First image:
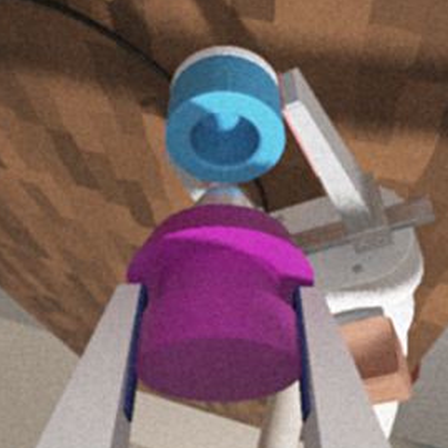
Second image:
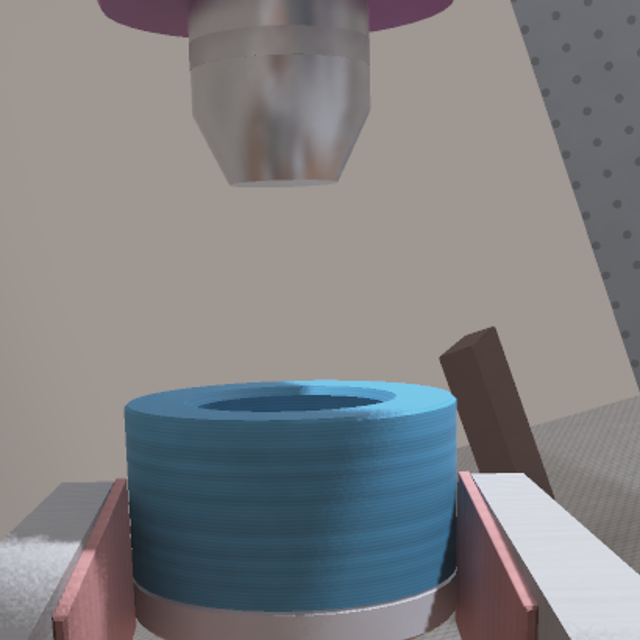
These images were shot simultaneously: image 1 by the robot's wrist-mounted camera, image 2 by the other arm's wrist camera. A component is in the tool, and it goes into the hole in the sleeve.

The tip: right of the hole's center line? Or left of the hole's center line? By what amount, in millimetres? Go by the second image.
0.0 mm
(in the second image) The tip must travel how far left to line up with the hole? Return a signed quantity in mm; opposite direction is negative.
0.0
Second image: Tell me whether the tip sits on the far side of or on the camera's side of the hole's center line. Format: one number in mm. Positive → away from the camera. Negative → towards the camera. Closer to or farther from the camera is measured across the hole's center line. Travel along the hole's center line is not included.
0.0
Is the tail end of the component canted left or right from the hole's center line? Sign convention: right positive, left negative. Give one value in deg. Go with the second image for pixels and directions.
0
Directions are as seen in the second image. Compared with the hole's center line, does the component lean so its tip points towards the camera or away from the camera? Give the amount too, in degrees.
0°
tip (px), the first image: (223, 199)
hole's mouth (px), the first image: (224, 143)
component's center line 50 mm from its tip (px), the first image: (218, 372)
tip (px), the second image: (283, 183)
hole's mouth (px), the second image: (289, 397)
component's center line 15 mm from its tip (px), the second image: (279, 37)
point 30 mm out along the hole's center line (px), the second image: (282, 118)
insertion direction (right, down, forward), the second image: [0.03, 0.98, 0.18]
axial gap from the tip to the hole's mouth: 23.2 mm
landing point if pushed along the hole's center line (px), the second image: (289, 397)
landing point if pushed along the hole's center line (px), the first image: (224, 143)
